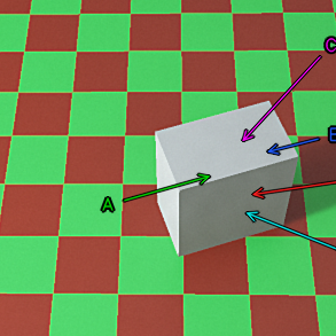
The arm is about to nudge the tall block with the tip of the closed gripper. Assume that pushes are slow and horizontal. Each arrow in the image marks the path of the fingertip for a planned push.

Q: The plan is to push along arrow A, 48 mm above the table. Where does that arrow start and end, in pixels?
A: From (124, 200) to (208, 176)

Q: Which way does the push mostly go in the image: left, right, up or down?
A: right

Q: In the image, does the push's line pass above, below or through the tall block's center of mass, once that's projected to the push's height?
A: Below it

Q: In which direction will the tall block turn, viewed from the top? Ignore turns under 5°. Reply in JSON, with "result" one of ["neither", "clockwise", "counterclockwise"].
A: {"result": "counterclockwise"}
